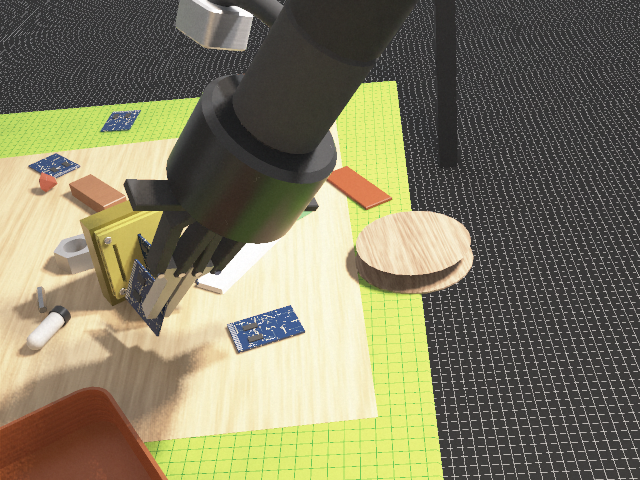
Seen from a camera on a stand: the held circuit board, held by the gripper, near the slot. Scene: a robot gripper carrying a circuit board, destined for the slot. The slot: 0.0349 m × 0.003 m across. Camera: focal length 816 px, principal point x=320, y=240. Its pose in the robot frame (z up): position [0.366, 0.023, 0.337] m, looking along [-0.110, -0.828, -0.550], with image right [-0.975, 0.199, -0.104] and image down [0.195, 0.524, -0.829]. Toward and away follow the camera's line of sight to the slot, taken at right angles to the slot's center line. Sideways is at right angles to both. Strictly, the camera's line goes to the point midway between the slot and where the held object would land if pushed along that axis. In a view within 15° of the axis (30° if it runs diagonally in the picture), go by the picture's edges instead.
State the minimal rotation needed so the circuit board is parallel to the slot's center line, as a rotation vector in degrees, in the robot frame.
[7, 3, -1]
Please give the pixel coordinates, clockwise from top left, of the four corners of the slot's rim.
x=112, y=245, x=116, y=243, x=127, y=281, x=123, y=283
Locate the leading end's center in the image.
x=130, y=278
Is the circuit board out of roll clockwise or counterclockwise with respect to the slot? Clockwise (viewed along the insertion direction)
Clockwise
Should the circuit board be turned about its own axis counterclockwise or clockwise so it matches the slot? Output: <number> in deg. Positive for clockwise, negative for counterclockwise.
-24.0
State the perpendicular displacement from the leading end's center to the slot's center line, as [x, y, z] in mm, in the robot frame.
[-2.0, -0.9, -0.3]
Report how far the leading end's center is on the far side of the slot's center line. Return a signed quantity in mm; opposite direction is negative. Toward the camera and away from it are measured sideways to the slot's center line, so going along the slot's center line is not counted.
-1
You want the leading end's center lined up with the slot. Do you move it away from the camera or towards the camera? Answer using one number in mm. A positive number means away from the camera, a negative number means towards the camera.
1
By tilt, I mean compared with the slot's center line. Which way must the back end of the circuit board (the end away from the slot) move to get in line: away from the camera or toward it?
Toward it
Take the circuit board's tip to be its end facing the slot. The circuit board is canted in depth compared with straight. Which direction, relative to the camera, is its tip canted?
Toward the camera
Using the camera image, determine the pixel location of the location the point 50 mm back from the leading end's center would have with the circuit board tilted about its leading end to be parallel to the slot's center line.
x=161, y=309
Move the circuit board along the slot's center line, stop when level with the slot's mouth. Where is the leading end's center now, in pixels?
x=117, y=264
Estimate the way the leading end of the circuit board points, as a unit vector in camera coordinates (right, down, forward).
[-0.60, -0.50, 0.62]
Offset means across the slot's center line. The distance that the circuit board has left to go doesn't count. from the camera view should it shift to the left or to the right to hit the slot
to the right
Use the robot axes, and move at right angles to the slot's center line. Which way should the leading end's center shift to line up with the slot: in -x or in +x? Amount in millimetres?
-x, 2 mm
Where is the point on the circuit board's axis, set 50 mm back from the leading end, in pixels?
x=163, y=316
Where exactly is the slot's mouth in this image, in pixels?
x=119, y=263
